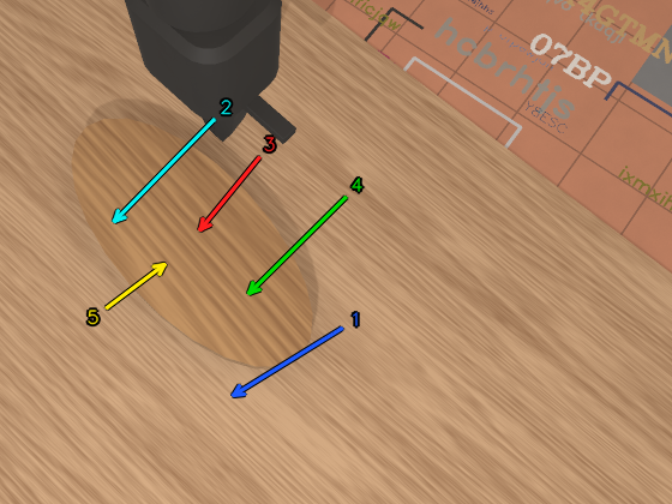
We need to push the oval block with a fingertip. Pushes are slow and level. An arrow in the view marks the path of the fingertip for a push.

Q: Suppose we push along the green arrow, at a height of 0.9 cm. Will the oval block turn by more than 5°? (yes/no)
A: yes
